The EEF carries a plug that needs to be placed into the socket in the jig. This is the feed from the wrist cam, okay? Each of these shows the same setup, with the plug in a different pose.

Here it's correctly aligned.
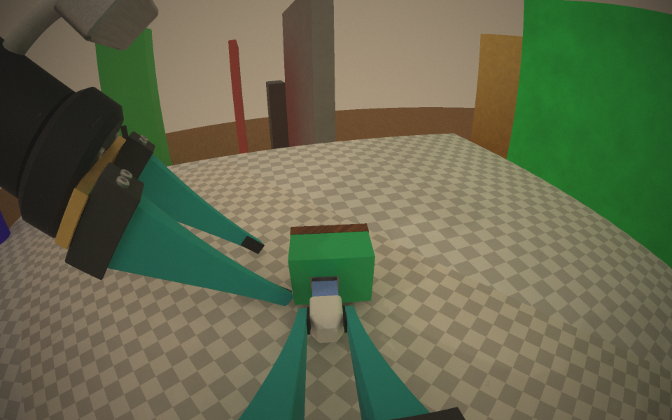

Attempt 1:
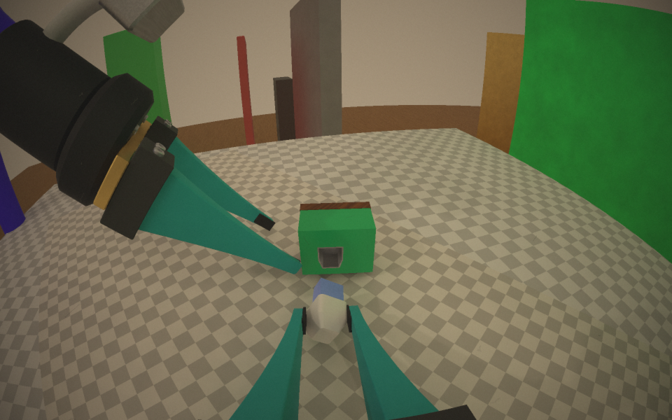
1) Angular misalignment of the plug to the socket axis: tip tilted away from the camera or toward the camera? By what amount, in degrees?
0.9 degrees toward
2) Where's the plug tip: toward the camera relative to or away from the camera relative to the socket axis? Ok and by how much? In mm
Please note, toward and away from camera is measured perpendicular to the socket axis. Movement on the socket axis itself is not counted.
1.6 mm away
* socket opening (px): (330, 257)
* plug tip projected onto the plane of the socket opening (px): (325, 260)

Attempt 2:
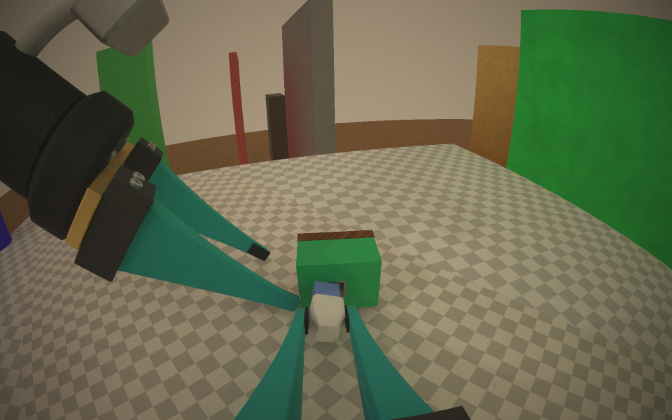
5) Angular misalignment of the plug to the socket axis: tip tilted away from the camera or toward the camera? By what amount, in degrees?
2.5 degrees away
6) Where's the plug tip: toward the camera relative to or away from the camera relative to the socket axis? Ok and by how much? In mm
2.0 mm toward
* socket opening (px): (332, 292)
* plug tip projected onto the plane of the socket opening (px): (323, 290)
